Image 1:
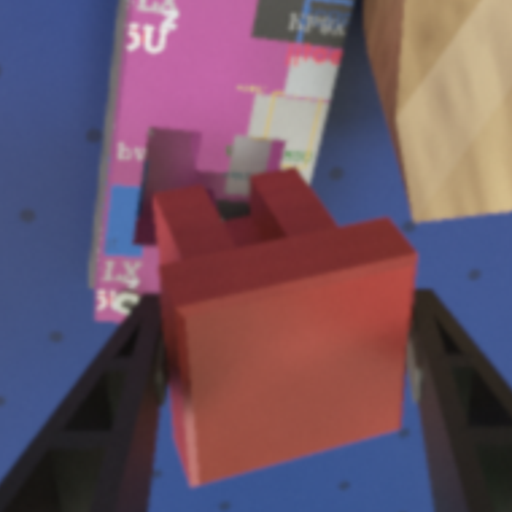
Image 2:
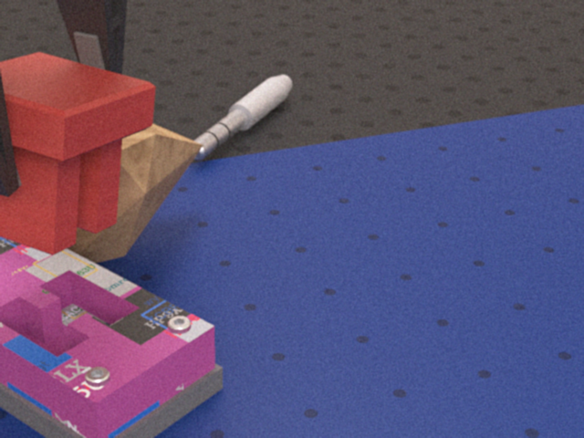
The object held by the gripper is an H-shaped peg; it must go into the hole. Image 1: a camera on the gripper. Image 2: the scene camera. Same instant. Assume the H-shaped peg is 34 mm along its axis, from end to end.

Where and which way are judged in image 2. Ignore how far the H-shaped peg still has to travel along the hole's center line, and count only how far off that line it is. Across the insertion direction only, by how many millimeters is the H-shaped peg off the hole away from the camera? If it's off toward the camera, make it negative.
+3.5 mm
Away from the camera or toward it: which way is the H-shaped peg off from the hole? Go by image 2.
away
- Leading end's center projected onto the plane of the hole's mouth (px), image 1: (213, 173)
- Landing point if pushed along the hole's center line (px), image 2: (52, 303)
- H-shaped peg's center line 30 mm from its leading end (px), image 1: (292, 360)
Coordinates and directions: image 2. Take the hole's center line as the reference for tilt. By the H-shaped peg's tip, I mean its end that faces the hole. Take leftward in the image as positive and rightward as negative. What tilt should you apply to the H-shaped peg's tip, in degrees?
-8°
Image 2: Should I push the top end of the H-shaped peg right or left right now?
Left
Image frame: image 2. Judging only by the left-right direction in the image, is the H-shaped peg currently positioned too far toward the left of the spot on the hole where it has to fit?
Yes
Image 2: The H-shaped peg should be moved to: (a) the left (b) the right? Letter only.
b
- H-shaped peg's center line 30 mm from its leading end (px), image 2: (50, 96)
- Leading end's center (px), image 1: (227, 237)
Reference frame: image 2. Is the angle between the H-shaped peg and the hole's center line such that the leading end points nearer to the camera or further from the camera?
Nearer
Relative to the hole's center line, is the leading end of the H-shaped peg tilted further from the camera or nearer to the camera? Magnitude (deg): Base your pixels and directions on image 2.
Nearer, 6 deg
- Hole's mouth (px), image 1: (207, 193)
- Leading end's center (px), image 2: (44, 226)
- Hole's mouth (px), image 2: (63, 310)
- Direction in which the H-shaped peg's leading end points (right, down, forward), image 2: [-0.12, 0.92, 0.37]
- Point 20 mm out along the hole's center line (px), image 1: (220, 256)
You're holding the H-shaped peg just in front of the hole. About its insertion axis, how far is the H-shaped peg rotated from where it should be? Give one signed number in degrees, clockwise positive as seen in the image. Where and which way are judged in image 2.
-12°
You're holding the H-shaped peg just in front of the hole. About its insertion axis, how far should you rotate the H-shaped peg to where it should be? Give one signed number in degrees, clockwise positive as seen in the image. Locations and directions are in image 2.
+12°
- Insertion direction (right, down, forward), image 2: [-0.02, 0.86, 0.50]
